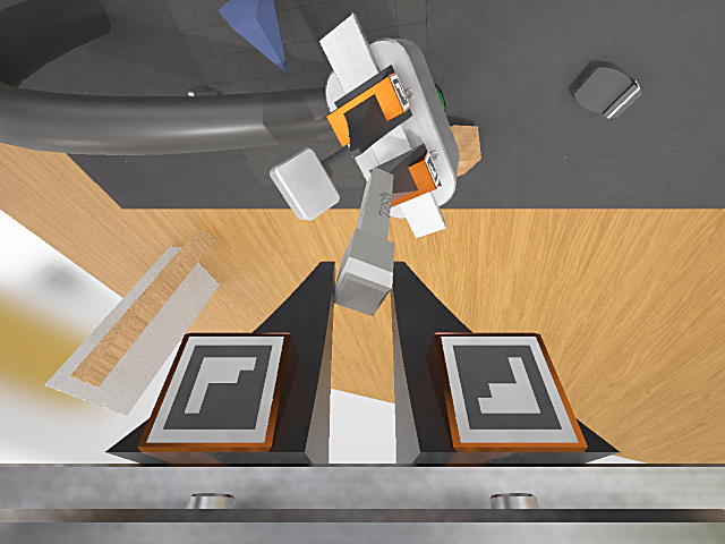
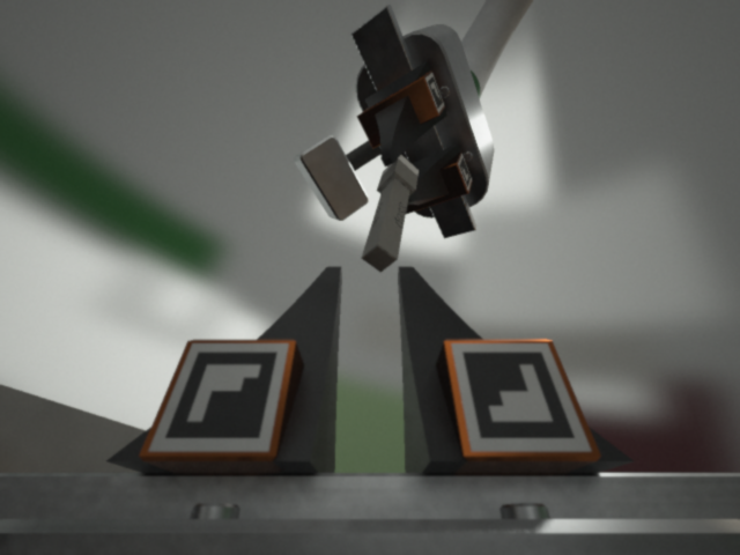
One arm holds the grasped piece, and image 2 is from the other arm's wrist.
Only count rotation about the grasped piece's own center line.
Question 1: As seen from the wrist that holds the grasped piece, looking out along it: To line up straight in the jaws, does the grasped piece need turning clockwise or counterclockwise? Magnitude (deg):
counterclockwise, 21.2°
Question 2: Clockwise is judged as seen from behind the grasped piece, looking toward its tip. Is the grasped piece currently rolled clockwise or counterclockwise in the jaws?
clockwise
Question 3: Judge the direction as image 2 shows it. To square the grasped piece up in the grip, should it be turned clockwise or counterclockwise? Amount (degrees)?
clockwise, 21.2°
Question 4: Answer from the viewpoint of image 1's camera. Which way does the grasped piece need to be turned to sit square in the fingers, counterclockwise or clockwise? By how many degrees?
counterclockwise, 21.2°
